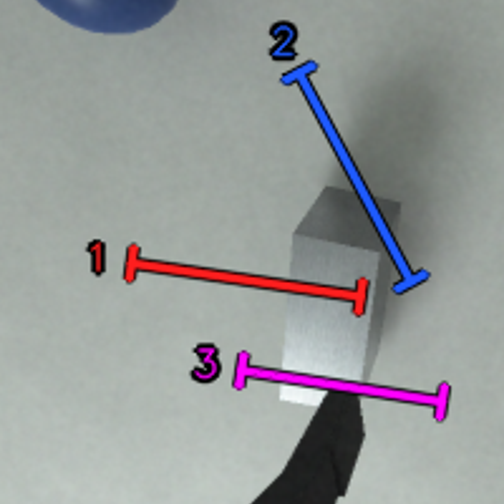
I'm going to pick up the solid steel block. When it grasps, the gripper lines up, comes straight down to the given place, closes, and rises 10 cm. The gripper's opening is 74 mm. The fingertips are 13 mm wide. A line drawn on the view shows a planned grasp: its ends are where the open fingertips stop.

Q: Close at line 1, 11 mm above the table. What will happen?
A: A finger hits the solid steel block on the way in.
